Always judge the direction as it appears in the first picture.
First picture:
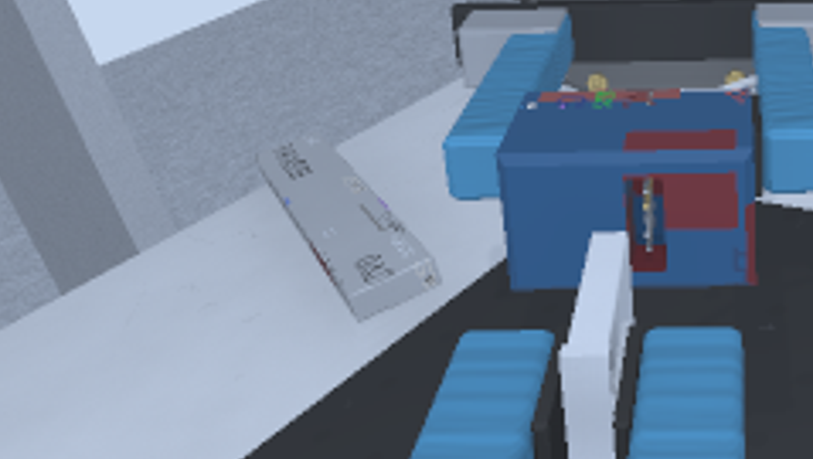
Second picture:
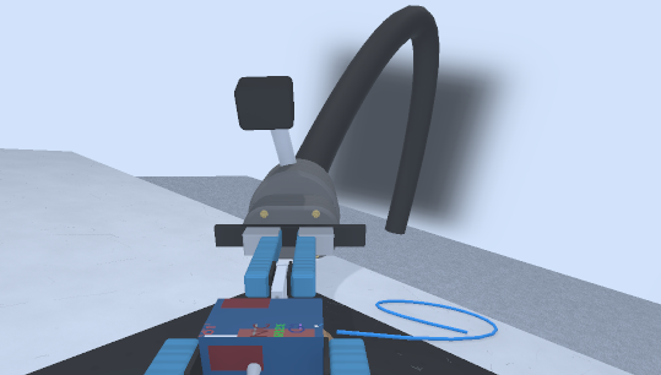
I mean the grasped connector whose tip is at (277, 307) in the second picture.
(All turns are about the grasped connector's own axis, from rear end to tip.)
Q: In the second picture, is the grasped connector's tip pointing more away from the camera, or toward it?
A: toward
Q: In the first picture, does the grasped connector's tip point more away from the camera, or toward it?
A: away
